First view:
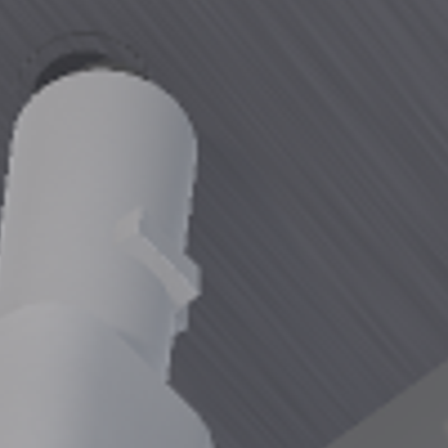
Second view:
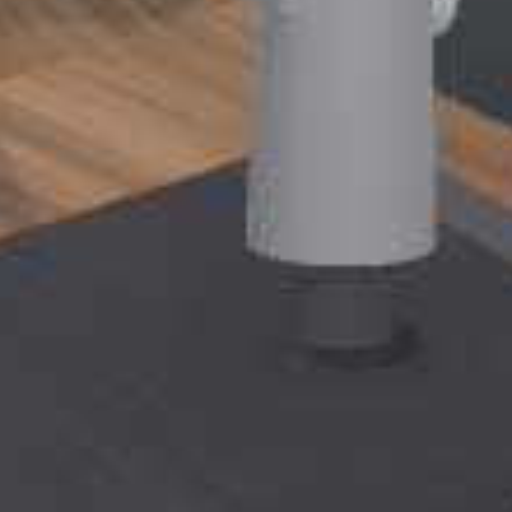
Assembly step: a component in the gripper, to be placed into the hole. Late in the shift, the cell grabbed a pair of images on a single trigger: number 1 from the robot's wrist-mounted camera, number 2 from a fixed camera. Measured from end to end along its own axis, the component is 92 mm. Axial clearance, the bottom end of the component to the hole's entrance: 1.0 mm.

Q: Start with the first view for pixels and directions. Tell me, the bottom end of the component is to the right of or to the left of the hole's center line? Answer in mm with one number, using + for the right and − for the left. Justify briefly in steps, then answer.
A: Leading end at [110, 103], hole at [84, 102]
Gap along the axis ≈ 1.0 mm
Pushed straight in, it lands at [110, 100]
Its miss has a component of 26.2 px to the right
Scale that way ≈ 10.92 px/mm
Offset = 26.2 / 10.92 = 2.4 mm
Answer: 2.4
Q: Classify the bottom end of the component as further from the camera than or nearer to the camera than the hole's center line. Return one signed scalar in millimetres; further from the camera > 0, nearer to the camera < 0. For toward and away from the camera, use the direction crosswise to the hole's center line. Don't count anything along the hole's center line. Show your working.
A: The first view: leading end at [110, 103], hole at [84, 102]
The second view: leading end at [338, 334], hole at [367, 343]
Let g be the gap along the axis, d the offset away from the first view's camera, and s the offset to the right in the first view
s ≈ 2.4 mm
In the first view it looks 0.1 mm out along the axis: 0.32 g + 0.95 d - 0.02 s = 0.1
In the second view it looks 1.0 mm out along the axis: 0.9 g + 0.44 d + 0.06 s = 1.0
Solving: g = 1.0 mm, d = -0.2 mm
Answer: -0.2
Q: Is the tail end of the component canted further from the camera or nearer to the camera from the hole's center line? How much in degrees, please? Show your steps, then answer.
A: Leading end at [110, 103]
30 mm back along its center line: [84, 296]
If it were straight, that would be at [115, 230]
The difference has a component of 68.3 px further from the camera
At about 11.8 px/mm, that's 68.3 / 11.8 = 5.8 mm
Its tail end leans asin(5.8 / 30) = 11° that way, so its leading end points nearer to the camera
Answer: further, 11°
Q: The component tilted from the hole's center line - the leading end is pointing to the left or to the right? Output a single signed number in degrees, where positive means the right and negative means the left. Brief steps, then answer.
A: Leading end at [110, 103]
30 mm back along its center line: [84, 296]
If it were straight, that would be at [115, 230]
The difference has a component of 31.5 px to the left
At about 12.9 px/mm, that's 31.5 / 12.9 = 2.4 mm
Its tail end leans asin(2.4 / 30) = 5° that way, so its leading end points to the right
Answer: 5
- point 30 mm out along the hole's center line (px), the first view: [84, 228]
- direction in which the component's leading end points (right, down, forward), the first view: [0.06, -0.50, 0.87]
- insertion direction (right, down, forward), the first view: [-0.02, -0.32, 0.95]
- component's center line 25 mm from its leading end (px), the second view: [345, 51]
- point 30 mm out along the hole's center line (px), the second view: [339, 22]
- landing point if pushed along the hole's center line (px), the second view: [339, 345]
